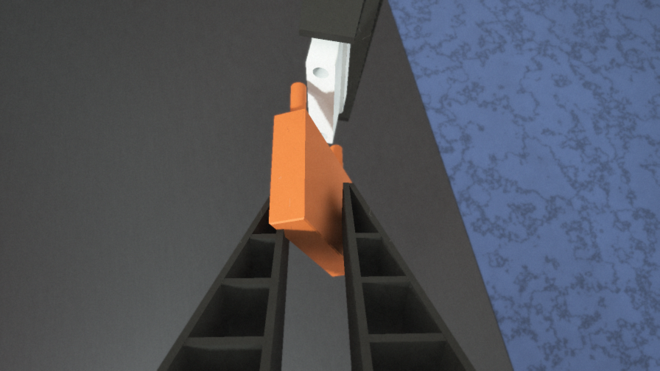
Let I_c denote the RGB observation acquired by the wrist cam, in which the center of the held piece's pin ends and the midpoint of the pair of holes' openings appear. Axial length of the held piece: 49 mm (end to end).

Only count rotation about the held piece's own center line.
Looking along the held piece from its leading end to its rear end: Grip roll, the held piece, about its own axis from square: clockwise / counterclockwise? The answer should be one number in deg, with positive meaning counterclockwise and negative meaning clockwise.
-21
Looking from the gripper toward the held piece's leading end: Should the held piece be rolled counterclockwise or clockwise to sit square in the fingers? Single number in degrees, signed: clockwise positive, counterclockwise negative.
21
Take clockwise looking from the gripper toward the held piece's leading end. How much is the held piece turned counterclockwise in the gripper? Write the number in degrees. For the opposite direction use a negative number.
21
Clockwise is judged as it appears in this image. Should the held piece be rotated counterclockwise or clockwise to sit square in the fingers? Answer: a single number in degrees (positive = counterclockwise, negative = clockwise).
-21
